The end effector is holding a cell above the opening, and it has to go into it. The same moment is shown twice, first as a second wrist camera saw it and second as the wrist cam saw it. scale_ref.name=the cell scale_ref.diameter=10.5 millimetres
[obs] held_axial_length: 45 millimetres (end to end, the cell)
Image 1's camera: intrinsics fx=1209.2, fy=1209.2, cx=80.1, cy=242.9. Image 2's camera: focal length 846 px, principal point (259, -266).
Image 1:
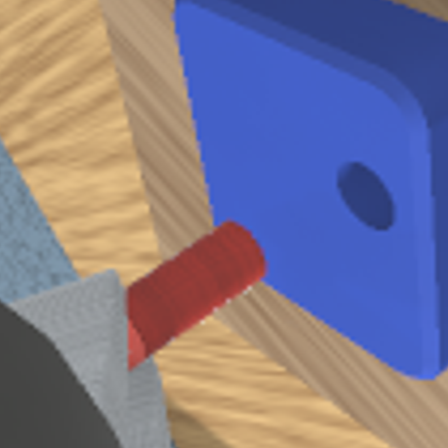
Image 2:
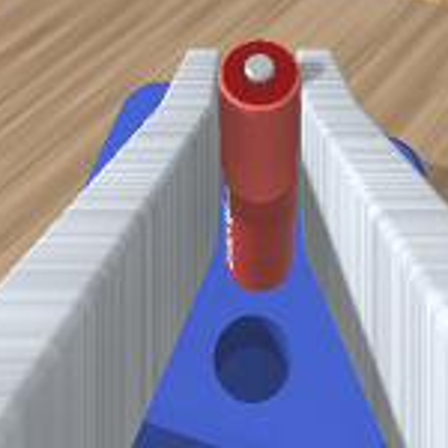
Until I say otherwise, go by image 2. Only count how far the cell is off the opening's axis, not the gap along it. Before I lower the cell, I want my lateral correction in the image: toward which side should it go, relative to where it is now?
The left.
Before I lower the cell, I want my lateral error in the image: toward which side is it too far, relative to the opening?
The right.
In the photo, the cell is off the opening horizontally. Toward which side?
The right side
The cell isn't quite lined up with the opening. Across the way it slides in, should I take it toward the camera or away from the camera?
toward
